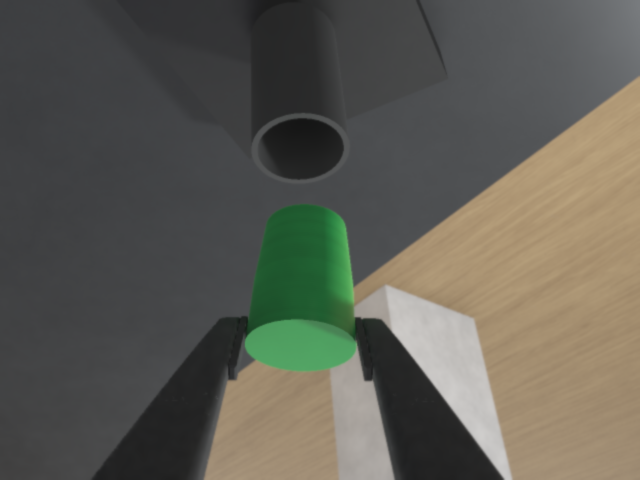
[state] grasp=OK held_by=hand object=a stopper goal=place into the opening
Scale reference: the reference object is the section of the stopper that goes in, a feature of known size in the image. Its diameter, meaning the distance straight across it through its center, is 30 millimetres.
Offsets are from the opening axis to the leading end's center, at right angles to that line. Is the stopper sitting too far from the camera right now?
Yes
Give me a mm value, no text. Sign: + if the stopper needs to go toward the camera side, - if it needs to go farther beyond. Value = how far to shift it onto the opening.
1.7
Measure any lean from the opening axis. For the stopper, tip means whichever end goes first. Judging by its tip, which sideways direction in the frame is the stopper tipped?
Right
